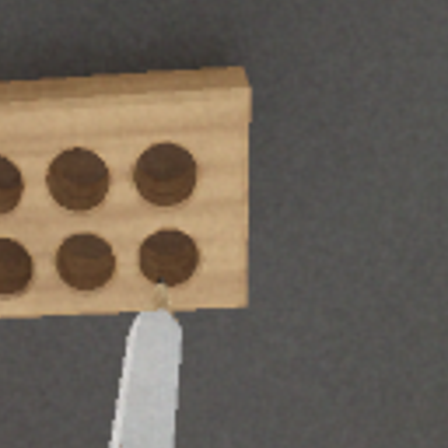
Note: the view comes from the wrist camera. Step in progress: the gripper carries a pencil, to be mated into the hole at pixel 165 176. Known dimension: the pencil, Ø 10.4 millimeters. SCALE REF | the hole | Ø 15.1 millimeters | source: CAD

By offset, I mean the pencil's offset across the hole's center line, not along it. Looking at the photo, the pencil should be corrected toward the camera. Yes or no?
Yes
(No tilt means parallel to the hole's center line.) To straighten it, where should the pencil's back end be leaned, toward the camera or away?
It should be leaned toward the camera.
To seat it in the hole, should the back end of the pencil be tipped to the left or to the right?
right
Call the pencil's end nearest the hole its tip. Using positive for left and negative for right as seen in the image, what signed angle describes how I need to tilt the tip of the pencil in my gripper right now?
3°
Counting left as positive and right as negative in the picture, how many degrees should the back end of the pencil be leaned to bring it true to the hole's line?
-3°
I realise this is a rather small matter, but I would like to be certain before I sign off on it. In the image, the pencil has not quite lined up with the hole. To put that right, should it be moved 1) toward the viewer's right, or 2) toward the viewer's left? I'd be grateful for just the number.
1
